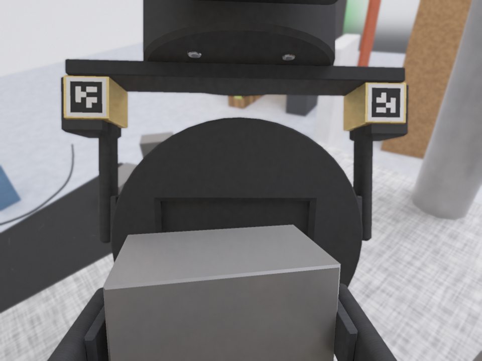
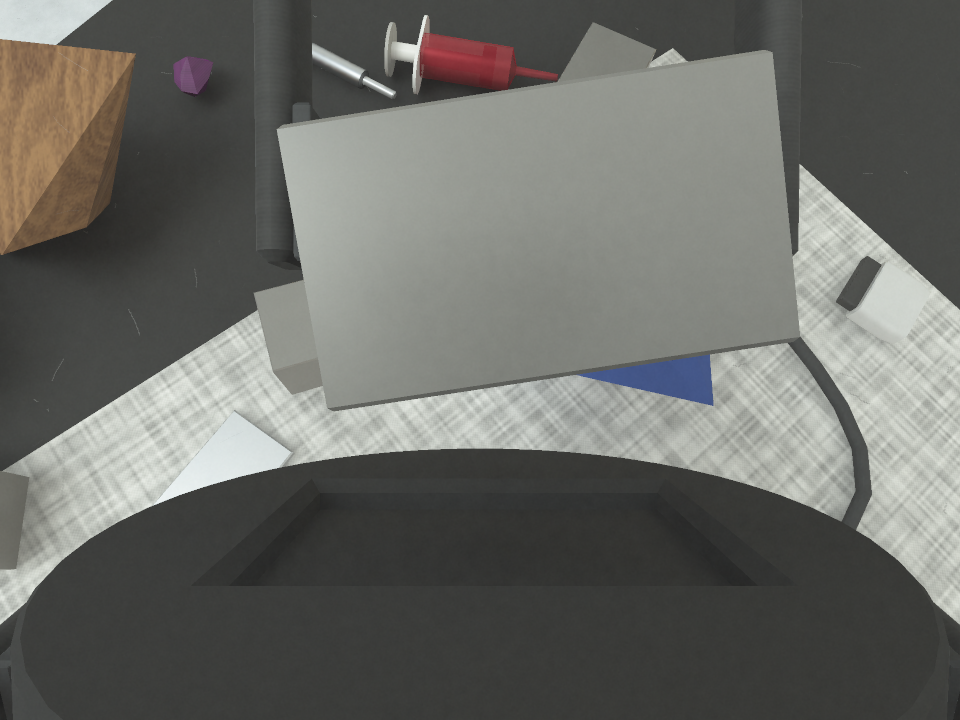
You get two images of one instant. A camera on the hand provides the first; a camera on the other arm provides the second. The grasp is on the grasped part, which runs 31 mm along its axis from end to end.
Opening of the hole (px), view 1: [235, 250]
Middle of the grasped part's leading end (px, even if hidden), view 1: [215, 276]
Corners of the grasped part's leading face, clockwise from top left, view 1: [130, 235], [290, 225], [287, 311], [135, 330]
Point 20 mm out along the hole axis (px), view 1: [238, 276]
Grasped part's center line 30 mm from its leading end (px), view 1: [231, 340]
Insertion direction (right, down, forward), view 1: [-0.05, -0.21, 0.98]
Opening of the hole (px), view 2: [490, 518]
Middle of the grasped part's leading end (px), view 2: [545, 362]
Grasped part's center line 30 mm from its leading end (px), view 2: [514, 137]
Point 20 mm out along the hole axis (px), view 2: [490, 376]
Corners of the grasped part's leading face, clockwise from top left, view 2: [333, 411], [380, 375], [688, 328], [793, 341]
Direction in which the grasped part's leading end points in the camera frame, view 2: [0.15, 0.98, 0.10]
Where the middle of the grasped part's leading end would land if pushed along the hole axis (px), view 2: [544, 520]
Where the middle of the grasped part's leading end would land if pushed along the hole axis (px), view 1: [217, 247]
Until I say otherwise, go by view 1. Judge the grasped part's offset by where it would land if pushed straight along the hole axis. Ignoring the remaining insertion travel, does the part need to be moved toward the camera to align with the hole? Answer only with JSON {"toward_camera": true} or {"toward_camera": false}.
{"toward_camera": false}
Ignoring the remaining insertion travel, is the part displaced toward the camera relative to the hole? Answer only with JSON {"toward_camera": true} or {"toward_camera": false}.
{"toward_camera": true}
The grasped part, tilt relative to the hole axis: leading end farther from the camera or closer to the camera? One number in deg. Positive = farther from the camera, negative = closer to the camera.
3
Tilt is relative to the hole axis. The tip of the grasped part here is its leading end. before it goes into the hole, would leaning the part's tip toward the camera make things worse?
no
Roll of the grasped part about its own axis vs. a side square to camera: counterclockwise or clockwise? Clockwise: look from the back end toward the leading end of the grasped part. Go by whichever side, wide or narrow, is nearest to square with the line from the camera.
Clockwise
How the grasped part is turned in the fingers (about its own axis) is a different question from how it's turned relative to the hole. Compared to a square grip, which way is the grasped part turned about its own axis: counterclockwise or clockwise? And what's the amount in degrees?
0 degrees
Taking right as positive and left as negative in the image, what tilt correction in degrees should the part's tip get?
9°
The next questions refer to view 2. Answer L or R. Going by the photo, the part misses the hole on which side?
R
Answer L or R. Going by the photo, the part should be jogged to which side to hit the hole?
L
